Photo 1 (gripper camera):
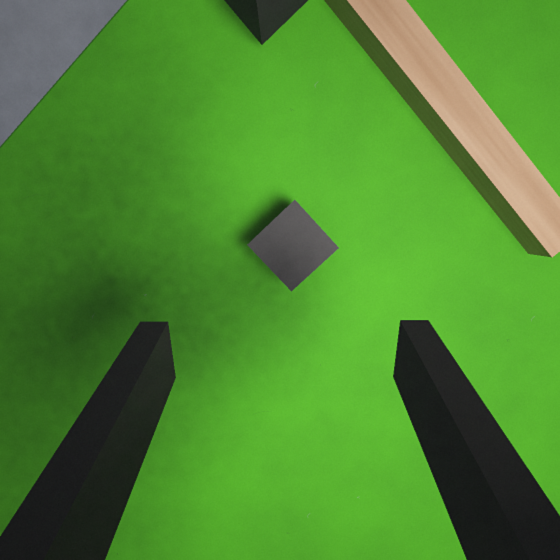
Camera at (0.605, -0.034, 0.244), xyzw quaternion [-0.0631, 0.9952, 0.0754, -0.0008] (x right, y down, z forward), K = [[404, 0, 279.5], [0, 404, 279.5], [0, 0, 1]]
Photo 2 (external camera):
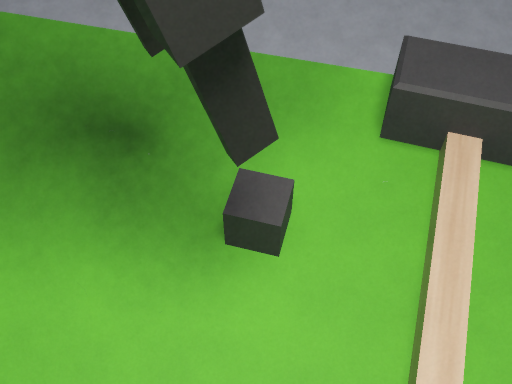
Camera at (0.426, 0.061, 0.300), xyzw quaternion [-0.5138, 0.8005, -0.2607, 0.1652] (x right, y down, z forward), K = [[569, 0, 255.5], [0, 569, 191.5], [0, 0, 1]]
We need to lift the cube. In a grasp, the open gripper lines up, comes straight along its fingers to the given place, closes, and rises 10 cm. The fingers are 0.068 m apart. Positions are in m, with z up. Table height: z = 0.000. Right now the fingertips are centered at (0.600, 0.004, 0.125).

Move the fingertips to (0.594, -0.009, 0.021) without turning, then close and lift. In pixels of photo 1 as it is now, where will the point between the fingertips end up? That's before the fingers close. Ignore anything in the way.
(297, 267)

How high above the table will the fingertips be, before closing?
0.021 m

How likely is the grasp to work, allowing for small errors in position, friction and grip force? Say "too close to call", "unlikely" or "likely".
unlikely

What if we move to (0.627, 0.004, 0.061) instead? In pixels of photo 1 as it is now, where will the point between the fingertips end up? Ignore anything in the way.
(224, 296)

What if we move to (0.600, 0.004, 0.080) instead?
(283, 313)

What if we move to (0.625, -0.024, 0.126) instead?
(212, 247)

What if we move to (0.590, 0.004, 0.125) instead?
(317, 351)
